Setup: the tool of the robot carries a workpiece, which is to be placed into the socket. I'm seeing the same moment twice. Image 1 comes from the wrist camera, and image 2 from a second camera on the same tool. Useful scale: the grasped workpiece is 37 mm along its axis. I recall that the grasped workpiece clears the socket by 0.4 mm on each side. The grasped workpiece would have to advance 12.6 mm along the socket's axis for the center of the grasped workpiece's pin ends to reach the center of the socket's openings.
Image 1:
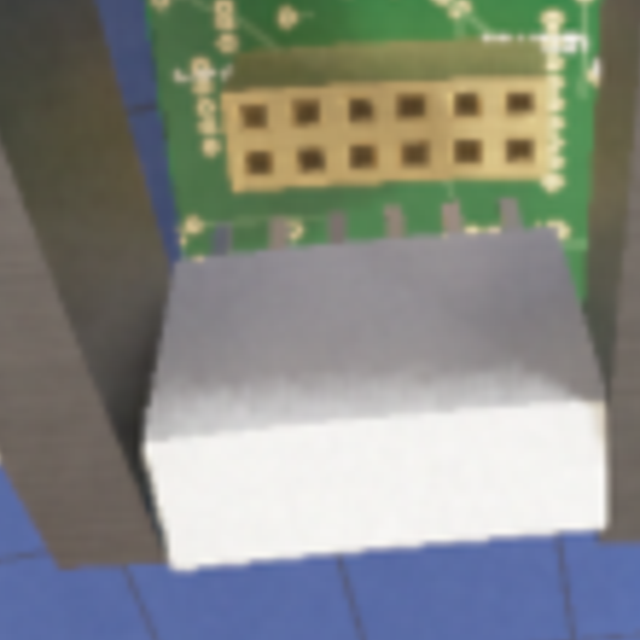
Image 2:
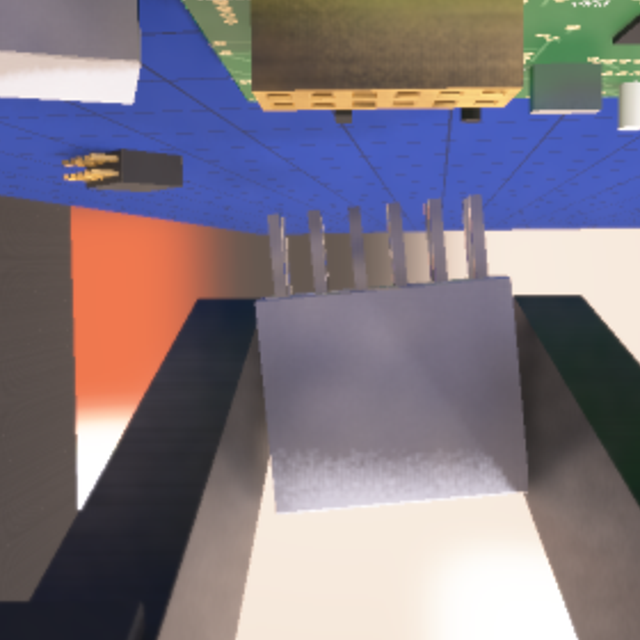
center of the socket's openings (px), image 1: [386, 132]
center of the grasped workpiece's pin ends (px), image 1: [367, 241]
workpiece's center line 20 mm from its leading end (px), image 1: [373, 355]
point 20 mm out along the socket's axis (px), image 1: [374, 227]
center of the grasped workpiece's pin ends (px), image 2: [373, 206]
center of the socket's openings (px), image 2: [385, 99]
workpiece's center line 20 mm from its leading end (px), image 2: [387, 359]
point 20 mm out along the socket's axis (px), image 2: [386, 264]
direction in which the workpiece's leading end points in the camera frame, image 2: [-0.09, -1.00, -0.03]
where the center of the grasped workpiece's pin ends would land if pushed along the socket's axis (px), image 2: [372, 109]
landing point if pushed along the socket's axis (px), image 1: [375, 181]
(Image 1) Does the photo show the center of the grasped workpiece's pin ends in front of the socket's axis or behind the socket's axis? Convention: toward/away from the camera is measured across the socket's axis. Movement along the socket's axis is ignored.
behind
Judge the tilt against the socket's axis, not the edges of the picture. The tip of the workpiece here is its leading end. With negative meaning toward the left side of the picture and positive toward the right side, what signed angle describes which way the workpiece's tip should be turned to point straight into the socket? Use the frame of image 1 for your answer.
+5°
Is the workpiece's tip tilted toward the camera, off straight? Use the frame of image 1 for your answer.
No.
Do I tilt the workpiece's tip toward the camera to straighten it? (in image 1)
Yes.
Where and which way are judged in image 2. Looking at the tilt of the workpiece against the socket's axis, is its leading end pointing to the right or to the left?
left
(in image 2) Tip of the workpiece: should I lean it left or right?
Right.
